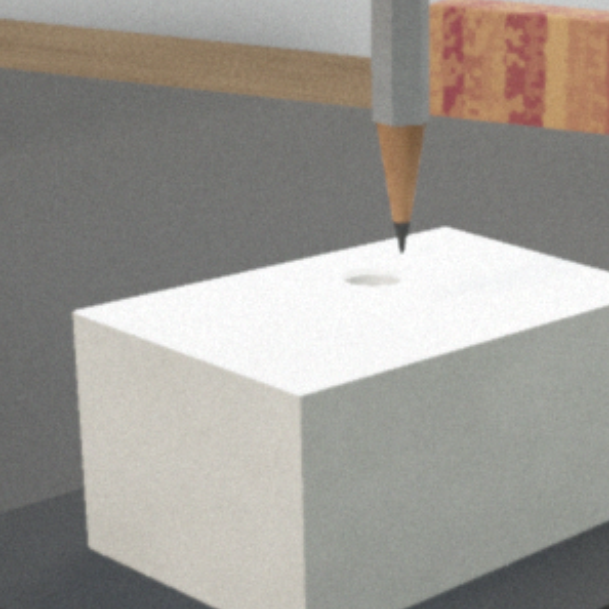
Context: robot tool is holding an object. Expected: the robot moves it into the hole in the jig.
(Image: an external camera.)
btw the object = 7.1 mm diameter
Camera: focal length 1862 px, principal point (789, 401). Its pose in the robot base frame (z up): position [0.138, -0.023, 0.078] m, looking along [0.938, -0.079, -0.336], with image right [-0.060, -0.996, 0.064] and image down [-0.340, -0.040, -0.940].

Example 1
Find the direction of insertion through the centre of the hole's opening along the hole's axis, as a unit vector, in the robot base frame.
[0.00, 0.00, -1.00]
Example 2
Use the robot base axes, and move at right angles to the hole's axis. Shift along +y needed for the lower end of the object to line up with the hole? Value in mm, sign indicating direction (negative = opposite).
+5.5
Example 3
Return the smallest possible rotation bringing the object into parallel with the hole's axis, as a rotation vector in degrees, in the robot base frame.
[0, 0, 0]
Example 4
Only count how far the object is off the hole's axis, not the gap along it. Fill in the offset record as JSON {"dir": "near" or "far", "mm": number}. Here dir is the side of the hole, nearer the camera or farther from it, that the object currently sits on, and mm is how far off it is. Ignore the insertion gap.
{"dir": "near", "mm": 13.0}
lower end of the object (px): (401, 253)
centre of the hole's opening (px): (373, 277)
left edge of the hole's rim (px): (343, 276)
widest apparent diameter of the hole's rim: 58 px
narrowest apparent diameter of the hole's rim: 16 px
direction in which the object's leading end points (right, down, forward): [-0.06, 0.94, 0.34]
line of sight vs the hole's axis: 74 deg
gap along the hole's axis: 6.9 mm
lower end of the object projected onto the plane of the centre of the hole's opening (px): (402, 306)
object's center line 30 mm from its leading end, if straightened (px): (400, 11)
